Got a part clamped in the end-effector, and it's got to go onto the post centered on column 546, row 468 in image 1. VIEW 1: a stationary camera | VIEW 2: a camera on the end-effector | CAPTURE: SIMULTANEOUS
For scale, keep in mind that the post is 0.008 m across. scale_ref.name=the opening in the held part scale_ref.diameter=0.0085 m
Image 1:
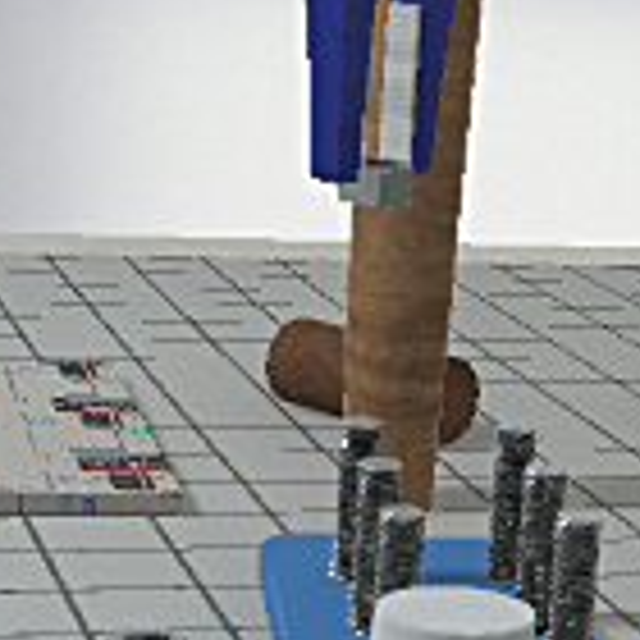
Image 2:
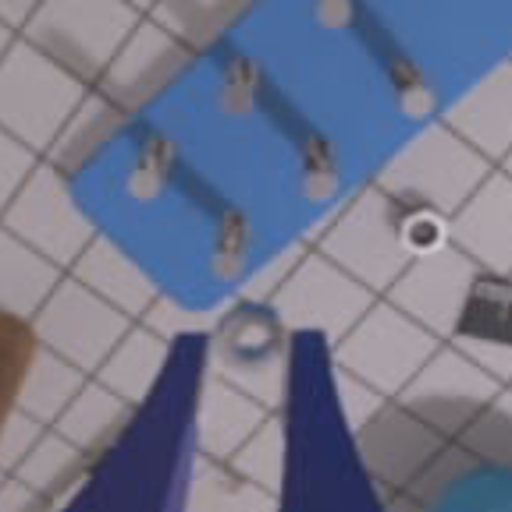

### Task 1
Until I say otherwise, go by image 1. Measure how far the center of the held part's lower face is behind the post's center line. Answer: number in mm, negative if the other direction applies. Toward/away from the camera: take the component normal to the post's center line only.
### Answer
16.8

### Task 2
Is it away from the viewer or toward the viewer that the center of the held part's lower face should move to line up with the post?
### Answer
toward

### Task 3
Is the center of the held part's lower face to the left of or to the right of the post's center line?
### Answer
left

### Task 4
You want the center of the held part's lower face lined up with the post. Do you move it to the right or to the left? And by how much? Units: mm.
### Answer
34.6 mm right

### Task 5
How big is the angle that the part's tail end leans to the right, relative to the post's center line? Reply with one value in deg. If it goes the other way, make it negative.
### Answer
0

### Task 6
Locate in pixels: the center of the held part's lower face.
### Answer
[373, 200]

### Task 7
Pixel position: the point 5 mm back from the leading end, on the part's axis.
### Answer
[374, 173]

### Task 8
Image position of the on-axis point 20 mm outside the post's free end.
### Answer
[555, 358]

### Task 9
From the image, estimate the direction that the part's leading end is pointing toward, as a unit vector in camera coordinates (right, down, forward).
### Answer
[-0.08, 0.97, 0.24]

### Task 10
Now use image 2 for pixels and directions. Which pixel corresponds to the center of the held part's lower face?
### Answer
[250, 328]

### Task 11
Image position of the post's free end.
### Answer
[235, 101]

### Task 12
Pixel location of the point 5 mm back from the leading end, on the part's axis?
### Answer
[250, 339]

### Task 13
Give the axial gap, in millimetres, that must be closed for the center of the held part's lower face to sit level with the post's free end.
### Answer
43.4 mm

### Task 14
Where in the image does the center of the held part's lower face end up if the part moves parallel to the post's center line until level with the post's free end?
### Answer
[259, 248]

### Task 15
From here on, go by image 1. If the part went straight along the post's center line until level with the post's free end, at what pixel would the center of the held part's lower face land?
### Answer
[357, 432]

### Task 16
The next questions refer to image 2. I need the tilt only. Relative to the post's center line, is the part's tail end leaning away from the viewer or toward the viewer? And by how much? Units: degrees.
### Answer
2° toward
